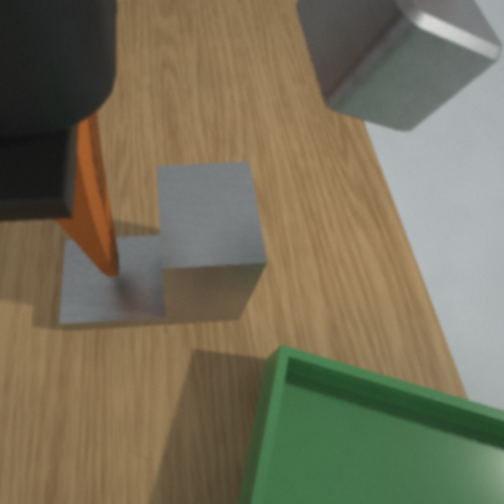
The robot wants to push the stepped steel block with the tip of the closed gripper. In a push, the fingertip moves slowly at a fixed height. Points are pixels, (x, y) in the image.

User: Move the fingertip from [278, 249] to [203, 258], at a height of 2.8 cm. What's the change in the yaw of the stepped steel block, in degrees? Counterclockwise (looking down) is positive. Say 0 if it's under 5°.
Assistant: 0
